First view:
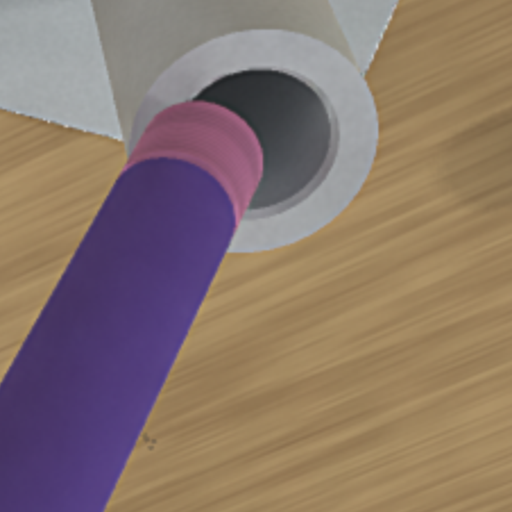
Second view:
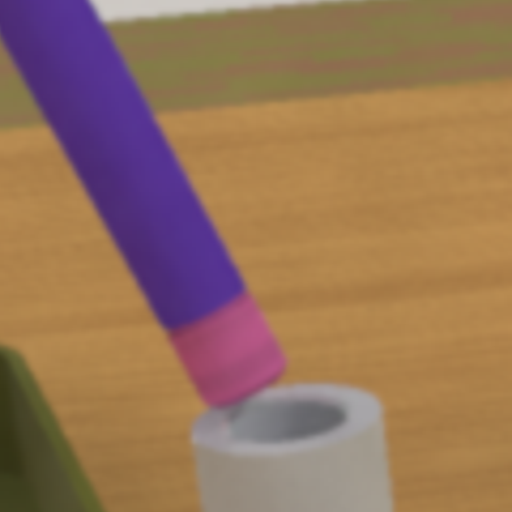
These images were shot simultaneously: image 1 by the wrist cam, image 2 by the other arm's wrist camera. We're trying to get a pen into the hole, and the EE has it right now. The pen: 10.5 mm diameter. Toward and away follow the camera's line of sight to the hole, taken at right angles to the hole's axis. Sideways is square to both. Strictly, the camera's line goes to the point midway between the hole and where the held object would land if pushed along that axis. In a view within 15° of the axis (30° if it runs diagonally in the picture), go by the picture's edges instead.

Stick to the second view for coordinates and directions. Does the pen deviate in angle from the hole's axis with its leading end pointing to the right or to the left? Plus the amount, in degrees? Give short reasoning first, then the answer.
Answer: Leading end at [249, 389]
30 mm back along its center line: [120, 155]
If it were straight, that would be at [216, 135]
The difference has a component of 98.6 px to the left
At about 9.36 px/mm, that's 98.6 / 9.36 = 10.5 mm
Its back end leans asin(10.5 / 30) = 20° that way, so its leading end points to the right
=> 20° right
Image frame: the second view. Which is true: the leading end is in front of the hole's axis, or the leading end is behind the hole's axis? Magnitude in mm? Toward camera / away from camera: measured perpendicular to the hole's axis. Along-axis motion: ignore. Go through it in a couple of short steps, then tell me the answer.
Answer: The second view: leading end at [249, 389], hole at [286, 418]
The first view: leading end at [204, 151], hole at [252, 144]
Let g be the gap along the axis, d the offset away from the second view's camera, and s the offset to the right in the second view
s ≈ -3.6 mm
In the second view it looks 3.8 mm out along the axis: 0.93 g + 0.36 d = 3.8
In the first view it looks -0.8 mm out along the axis: 0.47 g - 0.87 d - 0.11 s = -0.8
Solving: g = 2.9 mm, d = 3.0 mm
=> 3.0 mm behind
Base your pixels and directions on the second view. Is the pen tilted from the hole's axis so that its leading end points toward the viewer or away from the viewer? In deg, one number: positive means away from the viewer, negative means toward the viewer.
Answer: -8
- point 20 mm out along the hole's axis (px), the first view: [292, 259]
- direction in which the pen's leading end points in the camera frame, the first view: [0.39, -0.55, 0.74]
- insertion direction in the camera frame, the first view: [0.02, -0.54, 0.84]
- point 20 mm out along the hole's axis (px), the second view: [265, 250]
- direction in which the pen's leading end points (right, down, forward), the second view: [0.41, 0.87, 0.27]
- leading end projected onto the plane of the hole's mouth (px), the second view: [252, 413]
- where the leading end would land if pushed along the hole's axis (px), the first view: [199, 136]
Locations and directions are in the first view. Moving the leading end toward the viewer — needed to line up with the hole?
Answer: no
